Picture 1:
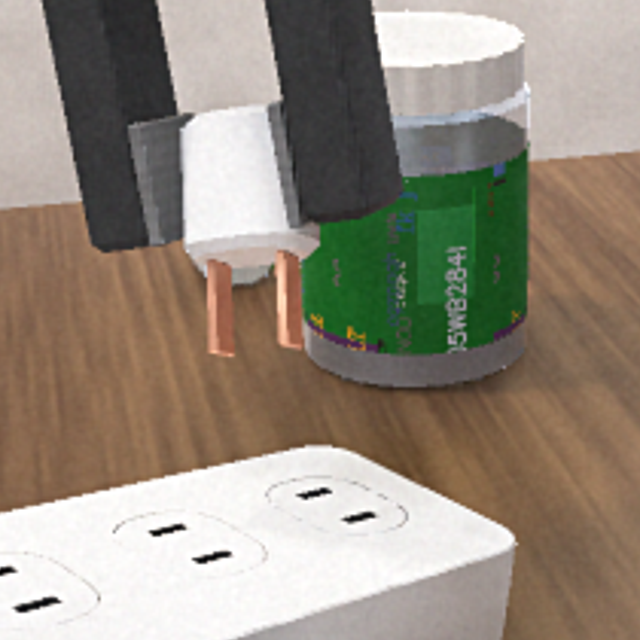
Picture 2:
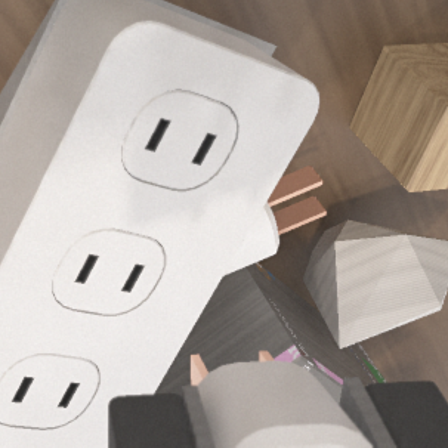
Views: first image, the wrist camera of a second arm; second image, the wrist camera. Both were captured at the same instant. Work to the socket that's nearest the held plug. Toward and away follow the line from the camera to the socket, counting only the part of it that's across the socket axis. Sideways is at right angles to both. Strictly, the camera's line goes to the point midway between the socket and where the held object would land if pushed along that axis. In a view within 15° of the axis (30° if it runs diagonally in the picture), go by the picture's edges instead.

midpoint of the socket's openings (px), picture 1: (190, 543)
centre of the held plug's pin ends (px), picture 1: (256, 351)
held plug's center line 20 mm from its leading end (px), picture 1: (251, 234)
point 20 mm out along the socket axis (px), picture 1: (200, 434)
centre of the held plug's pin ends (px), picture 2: (228, 368)
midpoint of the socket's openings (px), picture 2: (110, 273)
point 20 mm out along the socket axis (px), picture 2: (152, 333)
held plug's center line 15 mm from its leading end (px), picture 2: (252, 407)
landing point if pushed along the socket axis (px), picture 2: (141, 256)
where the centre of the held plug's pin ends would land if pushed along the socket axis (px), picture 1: (236, 547)
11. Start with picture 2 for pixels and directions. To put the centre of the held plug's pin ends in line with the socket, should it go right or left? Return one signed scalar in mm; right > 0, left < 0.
-8
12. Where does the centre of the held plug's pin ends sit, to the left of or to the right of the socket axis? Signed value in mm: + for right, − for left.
8
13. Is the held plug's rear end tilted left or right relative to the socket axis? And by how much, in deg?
4.3 degrees left
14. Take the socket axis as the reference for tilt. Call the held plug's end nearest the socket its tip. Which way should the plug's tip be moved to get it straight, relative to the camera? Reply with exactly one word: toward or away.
toward
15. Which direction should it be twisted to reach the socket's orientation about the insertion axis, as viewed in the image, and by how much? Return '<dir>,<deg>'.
clockwise,25.1
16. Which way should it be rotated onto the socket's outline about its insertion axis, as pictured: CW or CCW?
CW
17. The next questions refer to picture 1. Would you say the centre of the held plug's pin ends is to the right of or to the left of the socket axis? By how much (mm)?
8 mm right
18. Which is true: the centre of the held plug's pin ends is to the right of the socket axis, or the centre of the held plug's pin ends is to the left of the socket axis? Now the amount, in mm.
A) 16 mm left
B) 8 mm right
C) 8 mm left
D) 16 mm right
B
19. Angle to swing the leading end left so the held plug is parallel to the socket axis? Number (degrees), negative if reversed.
7.6
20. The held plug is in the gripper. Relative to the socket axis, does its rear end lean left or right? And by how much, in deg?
7.6 degrees left
